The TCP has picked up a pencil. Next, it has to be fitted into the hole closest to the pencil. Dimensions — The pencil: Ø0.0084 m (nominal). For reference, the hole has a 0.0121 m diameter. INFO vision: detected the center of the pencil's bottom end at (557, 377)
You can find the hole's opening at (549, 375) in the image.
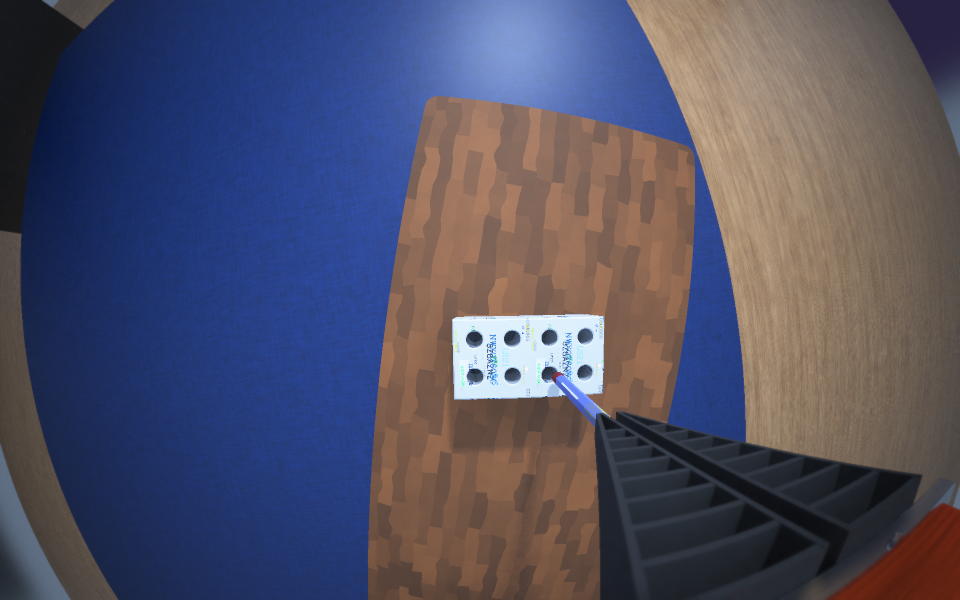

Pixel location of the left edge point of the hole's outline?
(541, 375)

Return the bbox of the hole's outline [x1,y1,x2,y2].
[541, 366, 557, 383]

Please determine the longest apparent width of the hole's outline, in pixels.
17

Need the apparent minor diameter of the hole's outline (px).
16

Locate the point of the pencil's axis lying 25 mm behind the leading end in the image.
(565, 385)

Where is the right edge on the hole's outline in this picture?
(557, 374)

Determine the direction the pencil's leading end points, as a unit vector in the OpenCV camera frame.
[0.00, 0.01, 1.00]

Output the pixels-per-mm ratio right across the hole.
1.3

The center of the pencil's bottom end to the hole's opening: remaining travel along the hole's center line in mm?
Can't tell exactly from this far: roughly 1 to 29 mm. A closer look would help.

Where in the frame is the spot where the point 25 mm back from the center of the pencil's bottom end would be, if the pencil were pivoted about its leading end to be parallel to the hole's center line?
(565, 385)

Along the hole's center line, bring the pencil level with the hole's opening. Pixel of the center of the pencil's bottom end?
(555, 375)

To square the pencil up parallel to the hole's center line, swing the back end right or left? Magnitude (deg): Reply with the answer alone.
0°

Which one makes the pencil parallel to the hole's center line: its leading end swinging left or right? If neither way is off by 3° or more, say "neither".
neither

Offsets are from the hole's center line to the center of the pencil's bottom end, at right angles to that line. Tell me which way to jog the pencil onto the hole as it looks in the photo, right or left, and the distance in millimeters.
Left, 4 millimeters

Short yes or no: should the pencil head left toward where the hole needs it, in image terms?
Yes

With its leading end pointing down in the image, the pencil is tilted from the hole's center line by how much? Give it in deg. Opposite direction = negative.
0

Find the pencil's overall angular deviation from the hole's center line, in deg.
0
